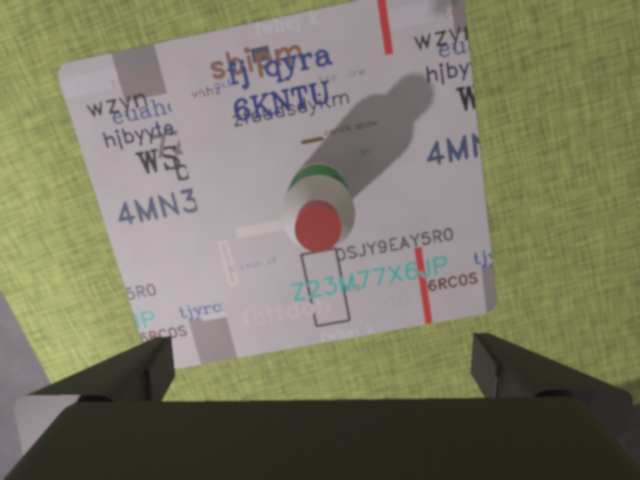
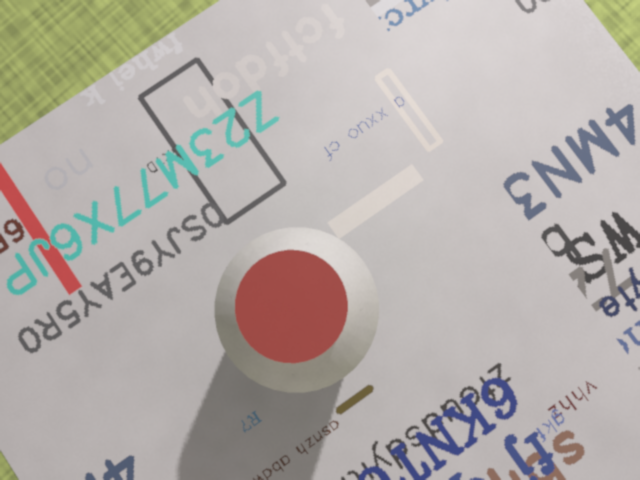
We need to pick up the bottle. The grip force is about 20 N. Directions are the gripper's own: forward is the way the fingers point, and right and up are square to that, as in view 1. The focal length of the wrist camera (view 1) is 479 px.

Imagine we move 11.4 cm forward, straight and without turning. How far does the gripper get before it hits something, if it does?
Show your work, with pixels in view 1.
Path of the gripper's tip: [322, 354] to [321, 261]
Height above the table: 25.3 cm to 13.9 cm
Nothing is in the way.
Answer: All the way

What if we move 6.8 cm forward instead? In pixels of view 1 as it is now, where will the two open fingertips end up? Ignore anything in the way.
[213, 289] and [430, 287]

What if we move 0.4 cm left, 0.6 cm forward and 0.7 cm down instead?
[168, 366] and [454, 362]
